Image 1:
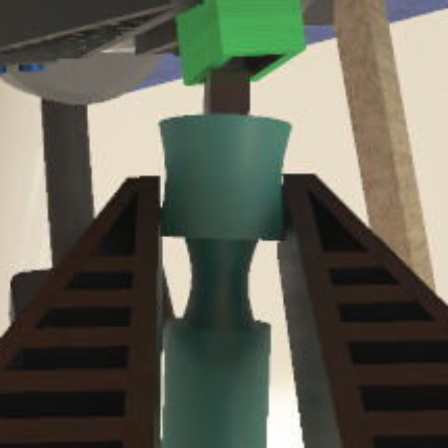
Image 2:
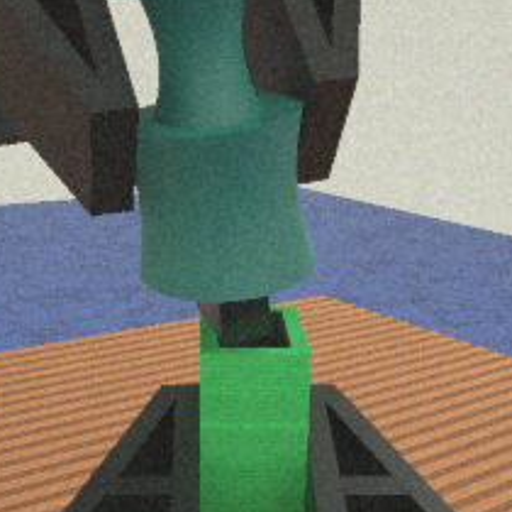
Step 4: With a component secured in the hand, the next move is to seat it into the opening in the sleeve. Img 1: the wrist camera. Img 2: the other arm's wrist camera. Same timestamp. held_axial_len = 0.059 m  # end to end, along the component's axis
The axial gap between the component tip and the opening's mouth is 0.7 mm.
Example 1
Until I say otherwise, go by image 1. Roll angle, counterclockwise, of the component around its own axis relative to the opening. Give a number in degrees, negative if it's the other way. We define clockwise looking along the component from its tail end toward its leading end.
13
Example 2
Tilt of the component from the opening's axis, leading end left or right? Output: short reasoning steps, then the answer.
Leading end at (226, 76)
30 mm back along its center line: (219, 294)
If it were straight, that would be at (252, 293)
The difference has a component of 33.3 px left
At about 7.26 px/mm, that's 33.3 / 7.26 = 4.6 mm
Its tail end leans asin(4.6 / 30) = 9° that way, so its leading end points right
Final answer: right
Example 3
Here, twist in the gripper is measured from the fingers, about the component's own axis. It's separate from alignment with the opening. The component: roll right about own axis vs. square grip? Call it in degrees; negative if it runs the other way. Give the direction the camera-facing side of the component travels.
2
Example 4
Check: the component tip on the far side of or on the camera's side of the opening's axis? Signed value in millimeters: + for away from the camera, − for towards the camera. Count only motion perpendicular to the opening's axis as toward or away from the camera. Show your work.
Image 1: leading end at (226, 76), opening at (241, 68)
Image 2: leading end at (233, 323), opening at (251, 327)
Let g be the gap along the axis, d the offset away from image 1's camera, and s the offset to the right in image 1
s ≈ -2.2 mm
In image 1 it looks 0.7 mm out along the axis: 0.98 g + 0.2 d = 0.7
In image 2 it looks 0.4 mm out along the axis: 0.96 g - 0.26 d + 0.11 s = 0.4
Solving: g = 0.7 mm, d = 0.1 mm
Final answer: 0.1
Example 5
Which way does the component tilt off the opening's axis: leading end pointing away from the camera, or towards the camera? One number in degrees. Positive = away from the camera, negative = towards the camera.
-1
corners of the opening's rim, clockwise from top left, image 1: (202, 81), (233, 57), (284, 54), (248, 78)
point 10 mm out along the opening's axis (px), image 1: (250, 141)
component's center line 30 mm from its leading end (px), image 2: (196, 27)
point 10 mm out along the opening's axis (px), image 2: (253, 236)
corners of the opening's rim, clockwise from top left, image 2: (218, 310), (278, 310), (288, 347), (221, 347)
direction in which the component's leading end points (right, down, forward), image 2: [0.14, 0.87, 0.47]
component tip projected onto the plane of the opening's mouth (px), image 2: (233, 330)
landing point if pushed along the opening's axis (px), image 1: (225, 71)
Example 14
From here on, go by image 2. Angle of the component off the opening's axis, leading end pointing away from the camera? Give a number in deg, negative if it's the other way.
5
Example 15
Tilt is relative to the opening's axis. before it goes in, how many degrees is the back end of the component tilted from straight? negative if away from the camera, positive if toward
+5°
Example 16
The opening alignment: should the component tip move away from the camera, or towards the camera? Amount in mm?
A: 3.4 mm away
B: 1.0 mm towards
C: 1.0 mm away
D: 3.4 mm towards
C
